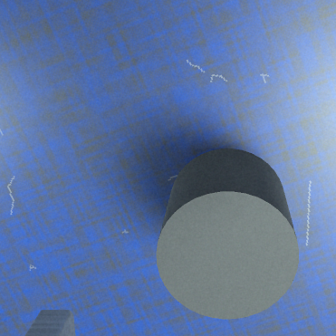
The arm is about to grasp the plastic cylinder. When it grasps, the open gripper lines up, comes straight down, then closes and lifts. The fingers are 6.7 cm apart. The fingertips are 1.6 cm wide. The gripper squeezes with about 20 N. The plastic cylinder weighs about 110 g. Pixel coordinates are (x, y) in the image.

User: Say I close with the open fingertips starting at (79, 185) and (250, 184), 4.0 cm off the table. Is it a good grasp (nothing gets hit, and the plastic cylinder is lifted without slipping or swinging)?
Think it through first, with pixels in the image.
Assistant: Way in: a finger hits the plastic cylinder at (252, 211).
Answer: No.
